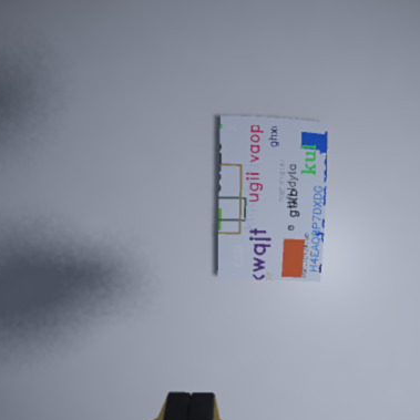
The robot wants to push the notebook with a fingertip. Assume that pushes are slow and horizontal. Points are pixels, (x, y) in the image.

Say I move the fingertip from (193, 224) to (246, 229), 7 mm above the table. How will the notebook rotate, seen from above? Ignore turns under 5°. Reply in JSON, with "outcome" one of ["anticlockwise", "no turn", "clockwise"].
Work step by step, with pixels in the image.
In the image, it goes mostly right.
The center of mass is at (272, 198).
The push's line passes below the center of mass.
Pushing right, below the center of mass, turns it counterclockwise.
Answer: {"outcome": "anticlockwise"}
